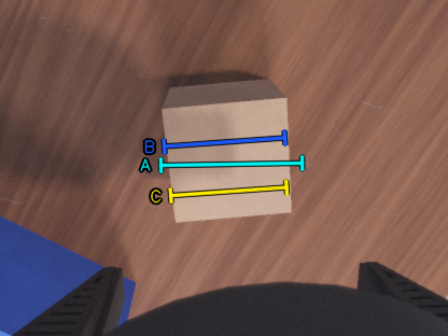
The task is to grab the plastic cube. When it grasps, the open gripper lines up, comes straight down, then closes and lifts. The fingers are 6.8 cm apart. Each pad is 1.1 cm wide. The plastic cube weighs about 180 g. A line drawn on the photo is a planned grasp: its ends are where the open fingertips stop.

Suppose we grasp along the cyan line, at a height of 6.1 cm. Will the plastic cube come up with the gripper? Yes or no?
No
